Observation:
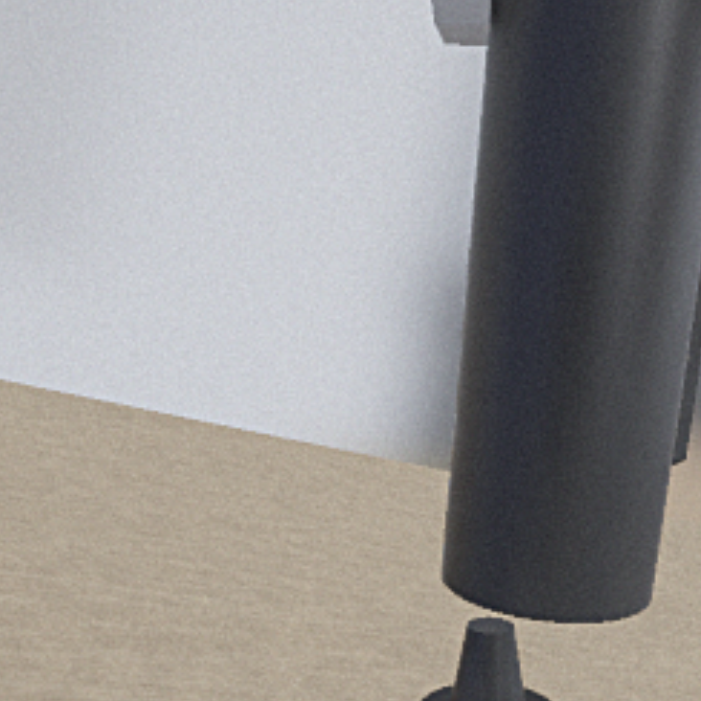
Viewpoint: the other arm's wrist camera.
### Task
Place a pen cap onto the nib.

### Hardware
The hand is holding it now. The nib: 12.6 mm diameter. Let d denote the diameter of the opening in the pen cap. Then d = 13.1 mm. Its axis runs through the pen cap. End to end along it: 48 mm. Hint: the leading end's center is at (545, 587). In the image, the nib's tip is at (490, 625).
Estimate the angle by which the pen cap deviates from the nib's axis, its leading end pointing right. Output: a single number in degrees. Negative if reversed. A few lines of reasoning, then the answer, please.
Leading end at (545, 587)
30 mm back along its center line: (594, 164)
If it were straight, that would be at (566, 163)
The difference has a component of 29.0 px right
At about 14.94 px/mm, that's 29.0 / 14.94 = 1.9 mm
Its back end leans asin(1.9 / 30) = 4° that way, so its leading end points left
So: -4

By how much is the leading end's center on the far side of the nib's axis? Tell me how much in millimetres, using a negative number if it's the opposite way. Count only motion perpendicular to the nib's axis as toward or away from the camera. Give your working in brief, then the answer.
Leading end at (545, 587), nib at (490, 625)
Gap along the axis ≈ 4.1 mm
Pushed straight on, it lands at (542, 638)
Its miss has a component of 11.6 px towards the camera
Scale that way ≈ 4.55 px/mm
Offset = 11.6 / 4.55 = 2.5 mm
So: -2.5

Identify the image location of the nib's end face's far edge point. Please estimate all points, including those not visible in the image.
(491, 616)

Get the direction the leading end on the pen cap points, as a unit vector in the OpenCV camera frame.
[-0.09, 0.96, 0.27]

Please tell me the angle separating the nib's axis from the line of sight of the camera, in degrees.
70
